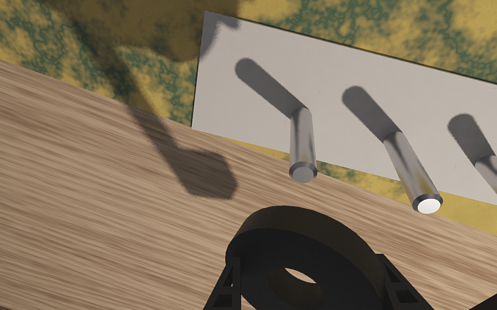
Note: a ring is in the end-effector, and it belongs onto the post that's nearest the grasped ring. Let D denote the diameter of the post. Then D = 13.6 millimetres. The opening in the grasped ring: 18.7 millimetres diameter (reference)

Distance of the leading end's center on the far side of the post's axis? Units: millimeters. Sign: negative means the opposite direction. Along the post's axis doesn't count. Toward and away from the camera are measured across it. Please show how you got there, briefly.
Leading end at [304, 263], post at [303, 175]
Gap along the axis ≈ 50.3 mm
Pushed straight on, it lands at [302, 173]
Its miss has a component of 1.3 px towards the camera
Scale that way ≈ 1.65 px/mm
Offset = 1.3 / 1.65 = 0.8 mm
Answer: -0.8
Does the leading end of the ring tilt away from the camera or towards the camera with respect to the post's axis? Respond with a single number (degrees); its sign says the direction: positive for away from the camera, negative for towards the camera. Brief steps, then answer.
Leading end at [304, 263]
10 mm back along its center line: [295, 287]
If it were straight, that would be at [305, 290]
The difference has a component of 1.0 px towards the camera
At about 1.85 px/mm, that's 1.0 / 1.85 = 0.5 mm
Its back end leans asin(0.5 / 10) = 3° that way, so its leading end points away from the camera
Answer: 3
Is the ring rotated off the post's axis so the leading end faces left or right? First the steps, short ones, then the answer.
Leading end at [304, 263]
10 mm back along its center line: [295, 287]
If it were straight, that would be at [305, 290]
The difference has a component of 9.9 px left
At about 3.22 px/mm, that's 9.9 / 3.22 = 3.1 mm
Its back end leans asin(3.1 / 10) = 18° that way, so its leading end points right
Answer: right
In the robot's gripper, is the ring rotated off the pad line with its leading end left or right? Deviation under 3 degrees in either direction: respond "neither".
right
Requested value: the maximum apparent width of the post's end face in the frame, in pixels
21 px
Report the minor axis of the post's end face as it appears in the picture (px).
16 px
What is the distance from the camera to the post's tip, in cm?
14.6 cm
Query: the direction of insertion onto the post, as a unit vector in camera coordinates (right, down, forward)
[0.13, -0.56, 0.82]
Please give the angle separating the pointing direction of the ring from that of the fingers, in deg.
29 degrees
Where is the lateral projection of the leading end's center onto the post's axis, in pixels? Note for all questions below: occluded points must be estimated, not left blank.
[306, 265]
